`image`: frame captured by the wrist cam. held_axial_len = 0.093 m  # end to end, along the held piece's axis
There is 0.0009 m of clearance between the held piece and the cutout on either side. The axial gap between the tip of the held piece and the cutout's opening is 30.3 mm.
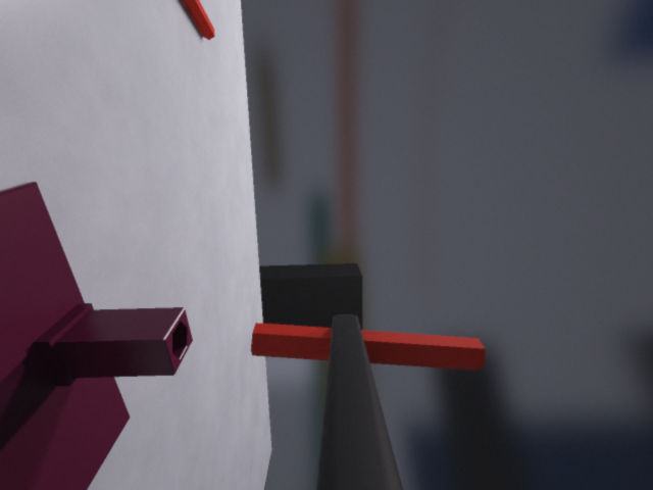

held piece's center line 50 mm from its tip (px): (375, 347)
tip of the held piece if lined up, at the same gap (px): (254, 337)
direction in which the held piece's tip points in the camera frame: [-1.00, -0.08, -0.04]
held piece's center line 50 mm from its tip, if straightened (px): (376, 335)
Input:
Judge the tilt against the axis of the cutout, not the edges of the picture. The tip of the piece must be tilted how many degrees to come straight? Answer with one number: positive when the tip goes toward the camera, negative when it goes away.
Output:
-3.9°
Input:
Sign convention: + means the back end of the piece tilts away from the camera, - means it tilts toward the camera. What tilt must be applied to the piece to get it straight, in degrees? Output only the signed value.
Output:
-3.9
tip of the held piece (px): (253, 339)
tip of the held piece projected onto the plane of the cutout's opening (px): (179, 341)
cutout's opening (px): (180, 339)
